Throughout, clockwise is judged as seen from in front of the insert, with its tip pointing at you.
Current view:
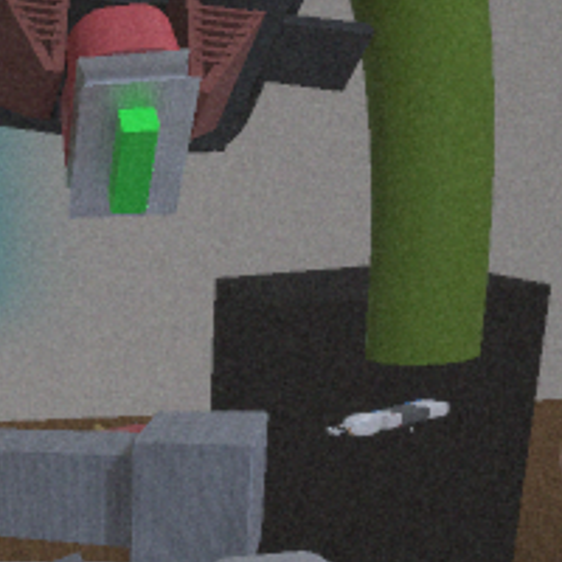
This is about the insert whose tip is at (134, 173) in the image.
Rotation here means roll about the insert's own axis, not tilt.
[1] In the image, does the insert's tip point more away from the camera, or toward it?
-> toward
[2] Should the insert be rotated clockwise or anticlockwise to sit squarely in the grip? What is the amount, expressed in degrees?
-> 12.4 deg clockwise
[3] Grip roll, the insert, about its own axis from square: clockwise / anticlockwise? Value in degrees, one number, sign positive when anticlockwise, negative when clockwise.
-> 12.4
